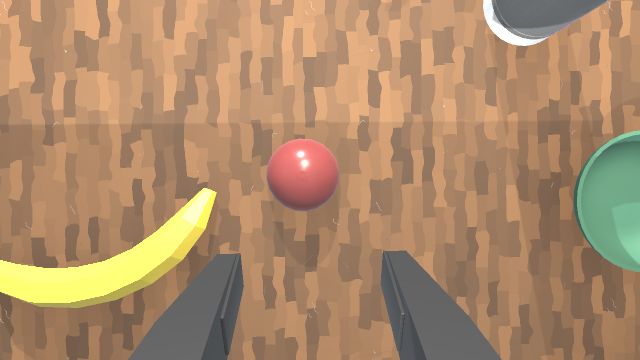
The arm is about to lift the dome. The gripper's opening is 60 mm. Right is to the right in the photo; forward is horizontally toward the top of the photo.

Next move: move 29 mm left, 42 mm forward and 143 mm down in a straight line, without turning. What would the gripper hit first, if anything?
The dome
